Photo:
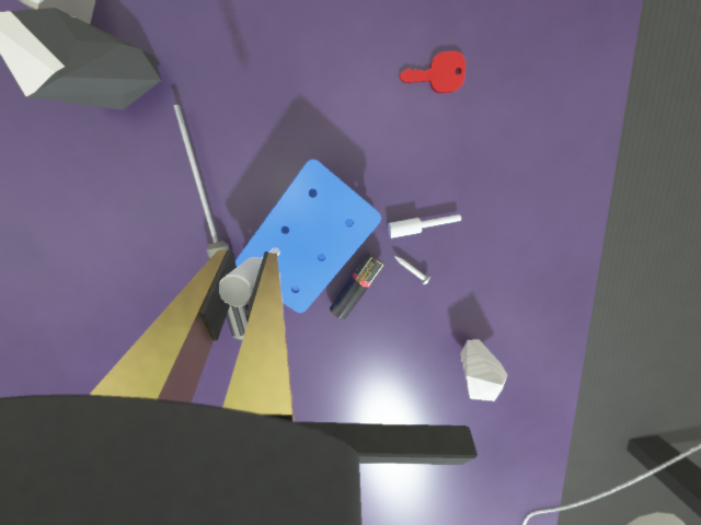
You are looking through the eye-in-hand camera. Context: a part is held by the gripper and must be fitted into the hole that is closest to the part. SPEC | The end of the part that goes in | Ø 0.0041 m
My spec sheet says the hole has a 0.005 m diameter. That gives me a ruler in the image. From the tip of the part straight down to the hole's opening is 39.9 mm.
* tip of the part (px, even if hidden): (275, 251)
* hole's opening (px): (285, 229)
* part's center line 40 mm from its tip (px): (245, 281)
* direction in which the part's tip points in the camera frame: [0.01, -0.29, 0.96]
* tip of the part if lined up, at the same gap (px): (270, 245)
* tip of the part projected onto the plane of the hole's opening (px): (288, 235)
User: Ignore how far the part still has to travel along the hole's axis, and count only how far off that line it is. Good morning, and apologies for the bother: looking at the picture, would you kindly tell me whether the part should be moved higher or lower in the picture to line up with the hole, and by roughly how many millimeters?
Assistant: Higher, by 3 mm
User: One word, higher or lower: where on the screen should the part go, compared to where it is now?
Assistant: higher
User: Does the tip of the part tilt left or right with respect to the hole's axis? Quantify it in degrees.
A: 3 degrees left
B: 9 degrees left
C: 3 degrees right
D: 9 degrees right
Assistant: C
